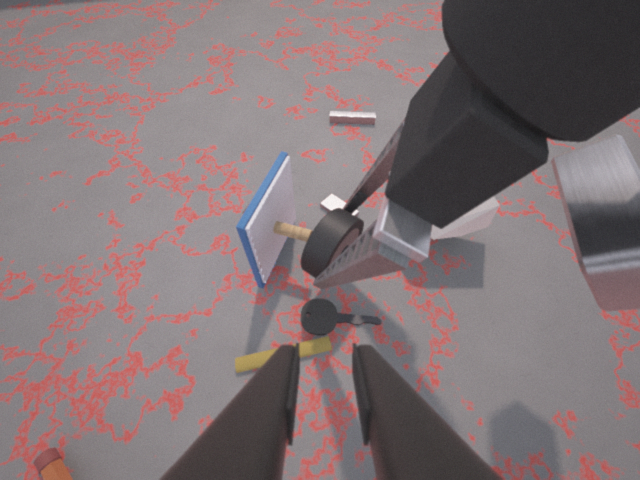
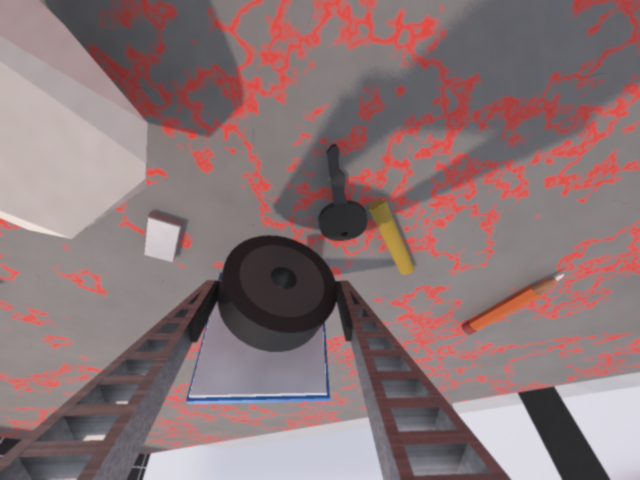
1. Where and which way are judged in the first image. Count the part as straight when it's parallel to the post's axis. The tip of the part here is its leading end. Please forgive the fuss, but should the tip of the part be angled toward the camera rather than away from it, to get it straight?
Yes
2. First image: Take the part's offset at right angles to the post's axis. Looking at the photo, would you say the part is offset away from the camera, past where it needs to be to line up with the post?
No
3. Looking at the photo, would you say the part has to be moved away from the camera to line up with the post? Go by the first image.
Yes
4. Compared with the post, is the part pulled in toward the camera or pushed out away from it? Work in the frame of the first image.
Pulled in
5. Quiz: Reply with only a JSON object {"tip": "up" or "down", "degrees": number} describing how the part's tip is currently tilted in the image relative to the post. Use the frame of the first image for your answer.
{"tip": "up", "degrees": 15}
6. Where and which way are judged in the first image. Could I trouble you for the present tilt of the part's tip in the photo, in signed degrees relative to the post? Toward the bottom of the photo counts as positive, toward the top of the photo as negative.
-15°
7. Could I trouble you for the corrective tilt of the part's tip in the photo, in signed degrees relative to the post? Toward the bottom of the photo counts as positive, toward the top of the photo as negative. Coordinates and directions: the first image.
+15°
